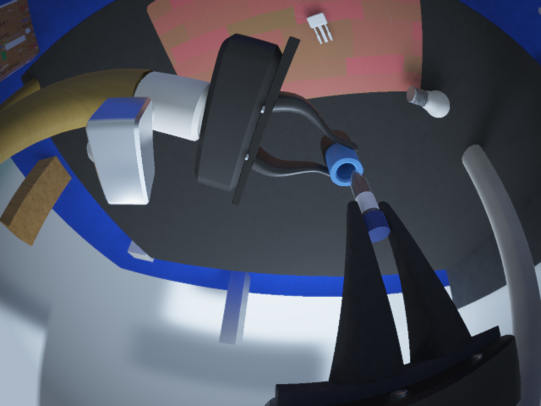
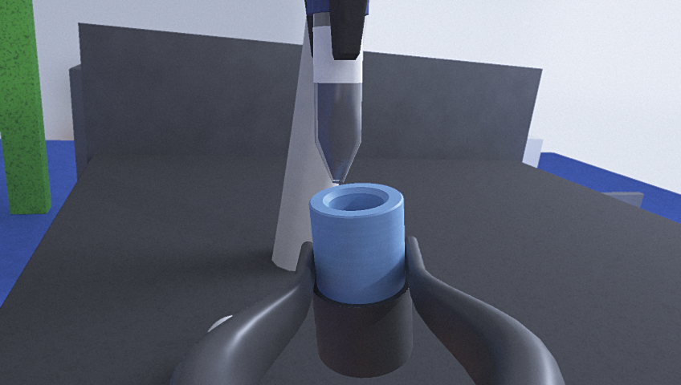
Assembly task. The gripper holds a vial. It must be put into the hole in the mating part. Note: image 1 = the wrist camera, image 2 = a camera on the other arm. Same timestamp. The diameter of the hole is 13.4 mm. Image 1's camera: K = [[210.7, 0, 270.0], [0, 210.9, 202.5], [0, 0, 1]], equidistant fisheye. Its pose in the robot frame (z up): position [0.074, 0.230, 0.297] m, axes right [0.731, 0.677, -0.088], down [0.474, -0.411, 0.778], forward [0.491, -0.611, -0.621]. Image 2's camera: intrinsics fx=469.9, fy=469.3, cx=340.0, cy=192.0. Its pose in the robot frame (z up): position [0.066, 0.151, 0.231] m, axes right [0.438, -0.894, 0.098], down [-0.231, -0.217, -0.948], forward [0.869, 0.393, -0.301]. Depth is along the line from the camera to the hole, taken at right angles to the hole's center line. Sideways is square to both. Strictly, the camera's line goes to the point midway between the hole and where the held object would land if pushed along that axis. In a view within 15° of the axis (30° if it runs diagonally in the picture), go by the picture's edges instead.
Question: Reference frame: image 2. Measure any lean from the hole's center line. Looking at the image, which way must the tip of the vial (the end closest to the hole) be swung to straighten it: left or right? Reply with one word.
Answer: right

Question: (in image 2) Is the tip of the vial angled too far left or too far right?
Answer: Too far left

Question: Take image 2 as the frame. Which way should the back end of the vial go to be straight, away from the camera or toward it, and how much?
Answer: Toward the camera, 5 degrees.

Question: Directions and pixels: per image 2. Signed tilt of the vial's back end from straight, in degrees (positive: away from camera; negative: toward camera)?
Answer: +5°

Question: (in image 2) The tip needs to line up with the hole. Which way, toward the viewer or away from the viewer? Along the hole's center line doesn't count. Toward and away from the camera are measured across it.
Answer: Toward

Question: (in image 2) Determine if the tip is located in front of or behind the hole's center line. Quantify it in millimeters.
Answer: Behind, 2.2 mm

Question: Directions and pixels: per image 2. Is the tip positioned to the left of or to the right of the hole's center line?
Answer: Left

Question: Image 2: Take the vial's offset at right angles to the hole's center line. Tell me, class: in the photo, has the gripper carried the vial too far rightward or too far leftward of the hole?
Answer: It has carried it too far leftward.
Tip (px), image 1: (353, 171)
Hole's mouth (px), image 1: (346, 172)
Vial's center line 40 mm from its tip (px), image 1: (373, 221)
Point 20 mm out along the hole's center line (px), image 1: (353, 191)
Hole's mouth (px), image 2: (355, 198)
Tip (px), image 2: (337, 182)
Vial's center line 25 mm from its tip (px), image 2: (337, 75)
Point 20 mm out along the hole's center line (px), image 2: (350, 115)
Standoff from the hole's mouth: 3.6 mm
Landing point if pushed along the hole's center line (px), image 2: (338, 196)
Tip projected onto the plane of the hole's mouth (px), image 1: (352, 168)
